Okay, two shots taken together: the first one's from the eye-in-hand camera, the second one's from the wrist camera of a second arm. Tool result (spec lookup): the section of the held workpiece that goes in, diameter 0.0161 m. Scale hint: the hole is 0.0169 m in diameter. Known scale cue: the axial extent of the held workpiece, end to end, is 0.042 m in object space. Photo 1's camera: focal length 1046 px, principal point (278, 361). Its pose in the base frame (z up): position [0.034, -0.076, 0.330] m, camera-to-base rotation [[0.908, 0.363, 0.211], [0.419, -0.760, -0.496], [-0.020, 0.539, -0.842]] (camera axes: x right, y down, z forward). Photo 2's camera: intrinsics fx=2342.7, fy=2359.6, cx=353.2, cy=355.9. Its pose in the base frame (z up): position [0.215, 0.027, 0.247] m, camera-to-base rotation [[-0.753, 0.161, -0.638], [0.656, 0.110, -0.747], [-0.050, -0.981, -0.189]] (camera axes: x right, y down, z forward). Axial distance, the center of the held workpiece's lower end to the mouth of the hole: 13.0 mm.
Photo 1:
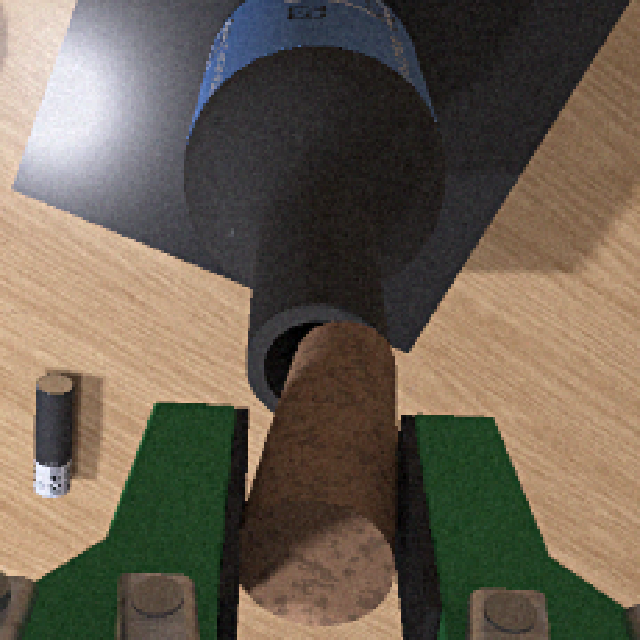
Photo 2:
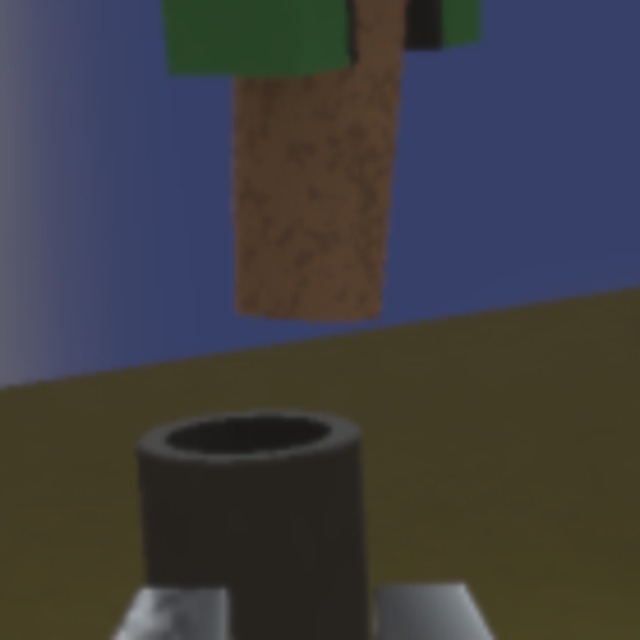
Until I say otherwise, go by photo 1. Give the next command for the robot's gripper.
Swing the held workpiece's tail end 6° right and 3° farther from the camera, pivoting on its tip. Shift the held workpiece 3.9 mm left and 8.7 mm farther from the camera. Then guide it straight in.
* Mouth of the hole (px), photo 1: (318, 368)
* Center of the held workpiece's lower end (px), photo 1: (345, 365)
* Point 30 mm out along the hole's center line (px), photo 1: (321, 494)
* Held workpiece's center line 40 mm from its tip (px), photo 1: (314, 553)
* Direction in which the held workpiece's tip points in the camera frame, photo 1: [0.13, -0.49, 0.86]
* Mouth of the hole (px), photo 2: (248, 434)
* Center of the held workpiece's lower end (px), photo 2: (307, 314)
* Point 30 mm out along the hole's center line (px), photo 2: (230, 133)
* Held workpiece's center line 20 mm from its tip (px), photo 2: (315, 104)
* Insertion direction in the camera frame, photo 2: [0.05, 0.98, 0.19]
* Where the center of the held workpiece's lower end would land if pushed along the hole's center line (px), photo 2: (314, 446)
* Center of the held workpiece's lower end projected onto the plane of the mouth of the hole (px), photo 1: (342, 318)
